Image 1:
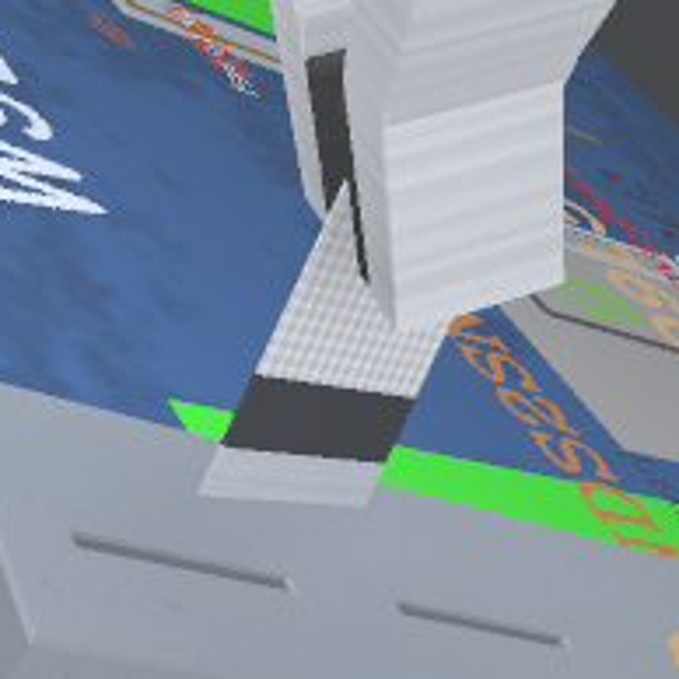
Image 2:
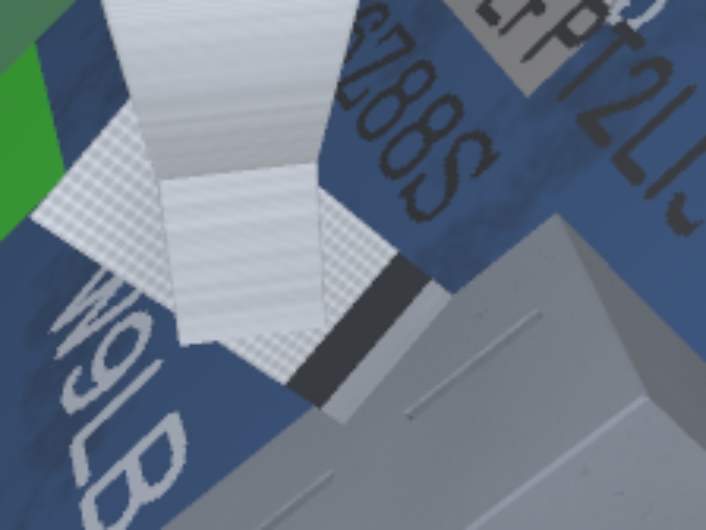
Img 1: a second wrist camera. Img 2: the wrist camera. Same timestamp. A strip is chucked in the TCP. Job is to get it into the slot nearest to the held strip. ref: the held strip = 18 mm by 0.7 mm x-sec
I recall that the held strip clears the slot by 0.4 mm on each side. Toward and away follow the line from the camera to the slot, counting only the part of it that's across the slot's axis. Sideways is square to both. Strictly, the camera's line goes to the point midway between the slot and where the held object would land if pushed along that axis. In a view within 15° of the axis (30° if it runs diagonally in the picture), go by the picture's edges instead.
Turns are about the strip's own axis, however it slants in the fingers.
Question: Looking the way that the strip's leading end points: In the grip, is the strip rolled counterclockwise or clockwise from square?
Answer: Counterclockwise

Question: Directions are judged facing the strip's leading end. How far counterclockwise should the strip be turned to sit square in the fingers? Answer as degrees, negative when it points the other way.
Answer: +17

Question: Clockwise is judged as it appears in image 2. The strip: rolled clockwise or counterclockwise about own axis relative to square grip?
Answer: Counterclockwise

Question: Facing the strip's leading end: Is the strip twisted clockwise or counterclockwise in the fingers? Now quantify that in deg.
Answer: Clockwise, 17 deg
